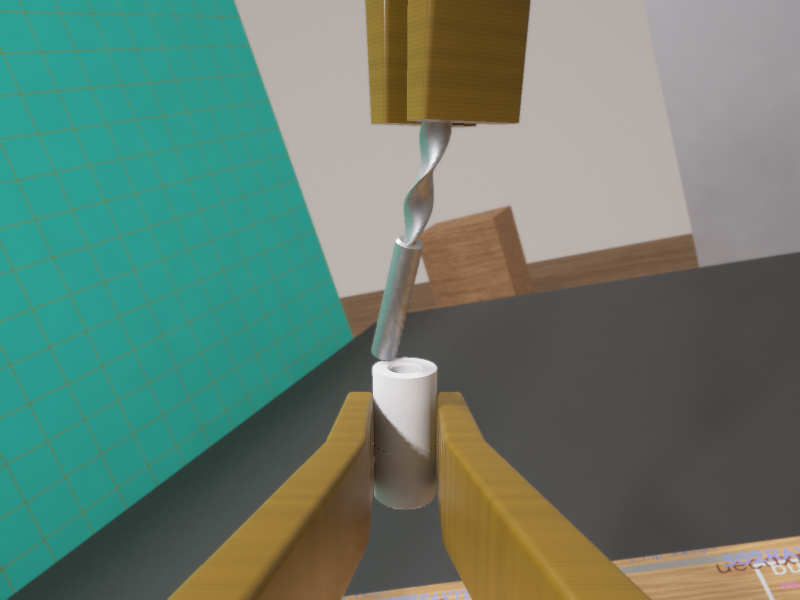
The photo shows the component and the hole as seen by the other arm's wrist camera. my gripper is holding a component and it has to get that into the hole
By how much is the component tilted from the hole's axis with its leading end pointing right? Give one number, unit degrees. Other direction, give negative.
-12

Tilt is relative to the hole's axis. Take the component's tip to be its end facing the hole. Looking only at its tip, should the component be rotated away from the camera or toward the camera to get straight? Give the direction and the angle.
Toward the camera, 17°

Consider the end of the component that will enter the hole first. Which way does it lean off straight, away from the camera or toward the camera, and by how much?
Away from the camera, 17°

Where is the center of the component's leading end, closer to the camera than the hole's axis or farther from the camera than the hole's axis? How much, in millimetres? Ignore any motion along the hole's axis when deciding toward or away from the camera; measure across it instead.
5.7 mm farther

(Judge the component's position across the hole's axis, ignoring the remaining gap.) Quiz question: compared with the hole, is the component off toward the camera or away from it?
Away from it

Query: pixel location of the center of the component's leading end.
(383, 354)

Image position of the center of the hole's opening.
(404, 367)

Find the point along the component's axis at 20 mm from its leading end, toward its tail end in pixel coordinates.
(403, 270)

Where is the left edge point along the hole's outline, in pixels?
(389, 367)

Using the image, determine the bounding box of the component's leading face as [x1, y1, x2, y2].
[373, 348, 393, 360]

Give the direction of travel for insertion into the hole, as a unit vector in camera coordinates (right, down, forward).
[0.00, 0.98, 0.22]

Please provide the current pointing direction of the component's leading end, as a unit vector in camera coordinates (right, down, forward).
[-0.20, 0.86, 0.47]

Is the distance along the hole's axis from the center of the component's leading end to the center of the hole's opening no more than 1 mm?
Yes

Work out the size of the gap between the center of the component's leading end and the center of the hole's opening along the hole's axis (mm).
0.9

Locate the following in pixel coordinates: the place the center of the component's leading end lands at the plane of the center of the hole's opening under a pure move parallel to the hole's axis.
(383, 358)

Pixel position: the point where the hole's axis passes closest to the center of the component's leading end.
(404, 363)
